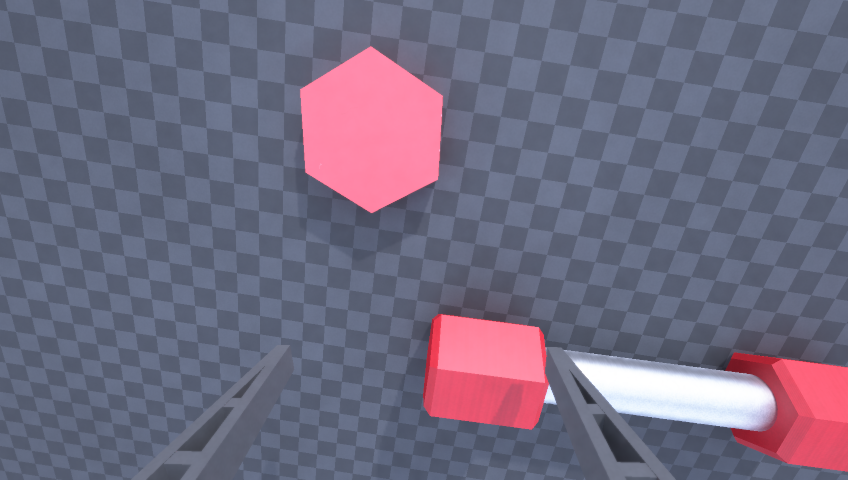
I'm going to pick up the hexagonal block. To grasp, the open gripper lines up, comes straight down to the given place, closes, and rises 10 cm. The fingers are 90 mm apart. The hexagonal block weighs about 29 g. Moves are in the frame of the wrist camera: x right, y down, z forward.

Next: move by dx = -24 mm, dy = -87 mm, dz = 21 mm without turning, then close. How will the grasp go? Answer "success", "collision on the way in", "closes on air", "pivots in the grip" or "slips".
success

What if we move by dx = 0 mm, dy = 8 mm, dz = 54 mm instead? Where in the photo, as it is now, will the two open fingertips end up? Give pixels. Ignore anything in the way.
(330, 338) and (509, 339)

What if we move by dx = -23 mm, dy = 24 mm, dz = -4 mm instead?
(221, 431) and (480, 437)

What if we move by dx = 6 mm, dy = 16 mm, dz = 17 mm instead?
(322, 382) and (547, 385)

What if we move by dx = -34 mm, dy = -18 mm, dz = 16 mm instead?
(223, 299) and (445, 299)
